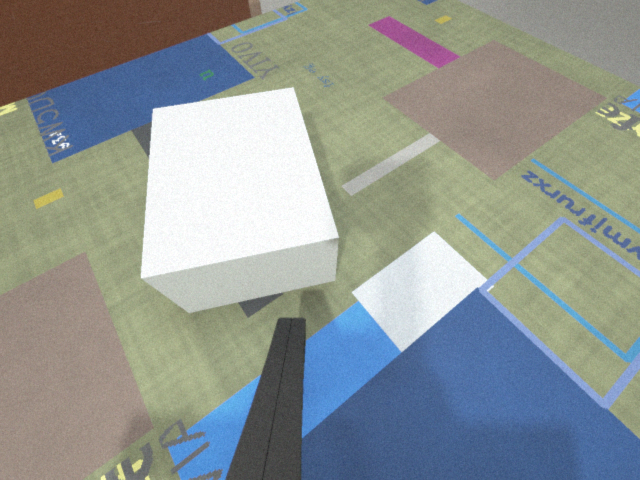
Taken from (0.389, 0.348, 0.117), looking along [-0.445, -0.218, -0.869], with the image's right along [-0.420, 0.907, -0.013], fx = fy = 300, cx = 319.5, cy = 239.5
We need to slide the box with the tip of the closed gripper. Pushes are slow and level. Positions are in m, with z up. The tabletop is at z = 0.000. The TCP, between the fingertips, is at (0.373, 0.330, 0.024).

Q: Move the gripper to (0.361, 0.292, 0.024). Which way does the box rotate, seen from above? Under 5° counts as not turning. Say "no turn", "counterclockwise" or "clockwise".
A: clockwise

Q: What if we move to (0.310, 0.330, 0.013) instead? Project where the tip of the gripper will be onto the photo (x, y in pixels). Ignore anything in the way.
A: (361, 200)
